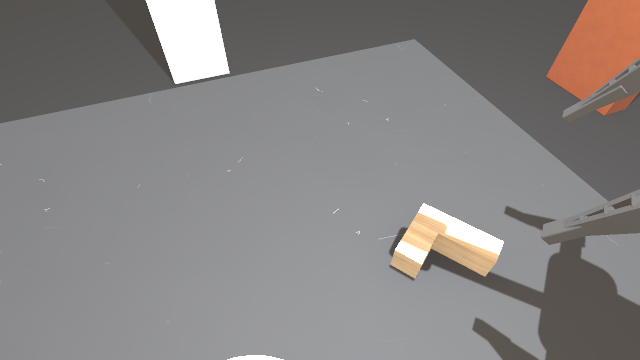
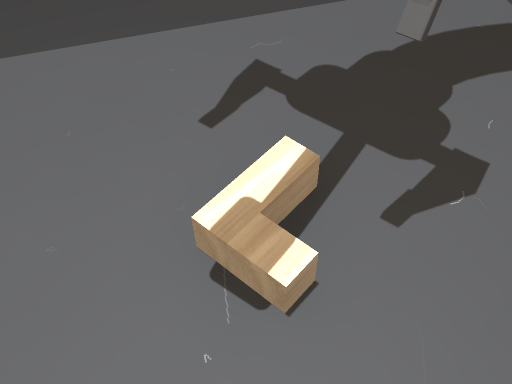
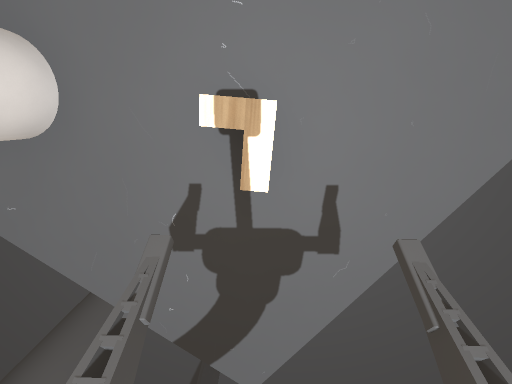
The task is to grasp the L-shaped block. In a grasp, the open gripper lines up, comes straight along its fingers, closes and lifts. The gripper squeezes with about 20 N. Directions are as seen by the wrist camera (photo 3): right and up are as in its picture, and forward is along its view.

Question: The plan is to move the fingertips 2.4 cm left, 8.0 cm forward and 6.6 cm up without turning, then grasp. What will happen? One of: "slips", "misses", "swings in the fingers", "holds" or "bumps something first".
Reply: holds

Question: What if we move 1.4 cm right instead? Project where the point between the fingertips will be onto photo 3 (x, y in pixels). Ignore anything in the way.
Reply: (310, 240)

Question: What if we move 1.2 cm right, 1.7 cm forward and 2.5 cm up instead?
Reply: (299, 190)

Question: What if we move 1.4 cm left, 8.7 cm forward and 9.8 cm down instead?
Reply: (255, 336)

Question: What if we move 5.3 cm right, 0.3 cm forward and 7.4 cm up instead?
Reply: (385, 94)
